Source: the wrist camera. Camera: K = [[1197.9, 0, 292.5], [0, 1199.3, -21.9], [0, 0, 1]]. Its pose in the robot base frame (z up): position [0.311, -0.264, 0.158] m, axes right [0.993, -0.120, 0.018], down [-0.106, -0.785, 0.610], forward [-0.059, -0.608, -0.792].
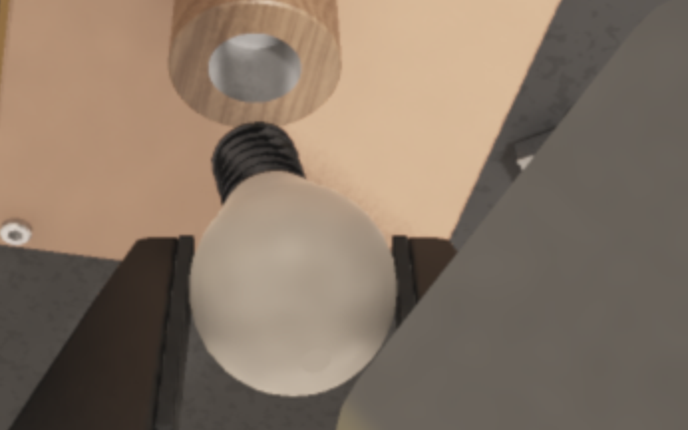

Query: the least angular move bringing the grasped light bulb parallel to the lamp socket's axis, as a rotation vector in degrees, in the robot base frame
[9, -12, 0]
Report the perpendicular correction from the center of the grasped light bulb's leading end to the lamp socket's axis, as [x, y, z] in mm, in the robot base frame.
[1.0, 6.2, 0.0]
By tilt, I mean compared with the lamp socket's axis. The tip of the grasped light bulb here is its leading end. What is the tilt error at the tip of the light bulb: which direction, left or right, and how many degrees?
Left, 10.6°
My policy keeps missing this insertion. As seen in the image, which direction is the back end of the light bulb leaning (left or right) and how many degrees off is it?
Right, 10.6 degrees
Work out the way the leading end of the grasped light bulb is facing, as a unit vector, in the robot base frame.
[-0.21, -0.15, -0.97]
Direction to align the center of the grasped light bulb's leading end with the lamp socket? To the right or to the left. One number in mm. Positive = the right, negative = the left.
0.1
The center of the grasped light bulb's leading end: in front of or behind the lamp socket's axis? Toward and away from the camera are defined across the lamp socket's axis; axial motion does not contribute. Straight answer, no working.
behind
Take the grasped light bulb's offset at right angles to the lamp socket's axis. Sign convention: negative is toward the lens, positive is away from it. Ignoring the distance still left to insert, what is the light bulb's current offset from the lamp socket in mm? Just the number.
6.3
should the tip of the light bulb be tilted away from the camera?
no
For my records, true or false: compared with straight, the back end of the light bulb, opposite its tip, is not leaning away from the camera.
True
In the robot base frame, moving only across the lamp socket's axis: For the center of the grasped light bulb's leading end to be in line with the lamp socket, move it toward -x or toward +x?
+x
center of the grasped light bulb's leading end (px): (253, 155)
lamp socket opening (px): (254, 69)
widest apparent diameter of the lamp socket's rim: 93 px
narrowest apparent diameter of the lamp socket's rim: 69 px
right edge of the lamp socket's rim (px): (301, 69)
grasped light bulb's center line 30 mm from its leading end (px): (299, 306)
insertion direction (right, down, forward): [-0.02, -0.61, 0.79]
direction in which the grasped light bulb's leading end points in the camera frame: [-0.21, -0.45, 0.87]
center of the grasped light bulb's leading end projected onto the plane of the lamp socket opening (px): (253, 101)
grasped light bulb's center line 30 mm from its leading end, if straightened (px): (251, 341)
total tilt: 14.8°
